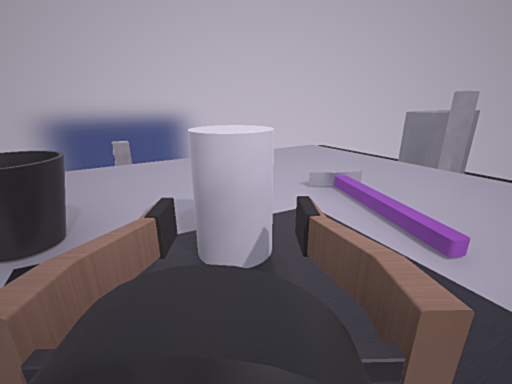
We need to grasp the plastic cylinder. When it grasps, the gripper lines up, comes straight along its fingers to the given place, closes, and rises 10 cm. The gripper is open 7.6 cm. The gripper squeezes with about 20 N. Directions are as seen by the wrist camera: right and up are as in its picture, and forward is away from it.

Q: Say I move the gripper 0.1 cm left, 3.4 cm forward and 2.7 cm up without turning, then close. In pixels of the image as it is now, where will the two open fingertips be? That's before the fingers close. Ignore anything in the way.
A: (187, 176) and (287, 175)

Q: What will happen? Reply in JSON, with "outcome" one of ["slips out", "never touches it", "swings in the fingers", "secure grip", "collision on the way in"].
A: {"outcome": "secure grip"}
